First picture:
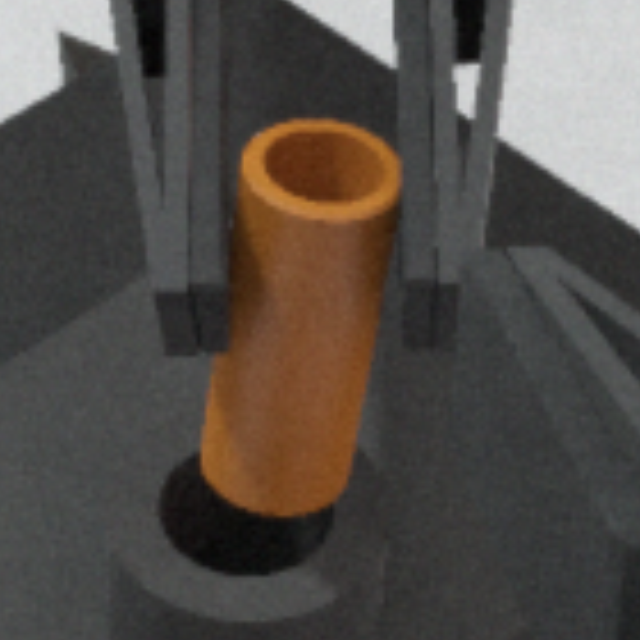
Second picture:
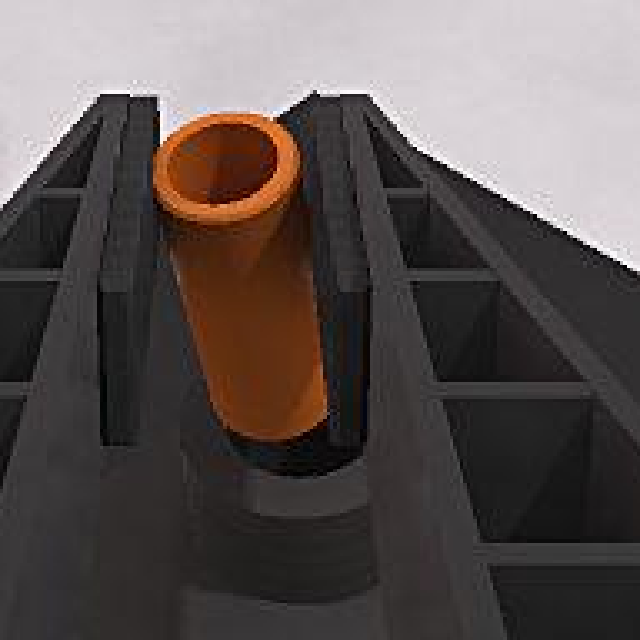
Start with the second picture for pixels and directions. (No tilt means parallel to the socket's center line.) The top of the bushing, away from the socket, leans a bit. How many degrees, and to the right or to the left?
5° to the left
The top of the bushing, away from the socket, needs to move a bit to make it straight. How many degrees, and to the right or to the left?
5° to the right
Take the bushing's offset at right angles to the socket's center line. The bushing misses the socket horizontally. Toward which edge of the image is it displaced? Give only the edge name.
left
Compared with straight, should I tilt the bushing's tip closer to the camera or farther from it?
Closer to the camera.
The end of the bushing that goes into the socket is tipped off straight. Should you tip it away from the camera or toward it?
toward
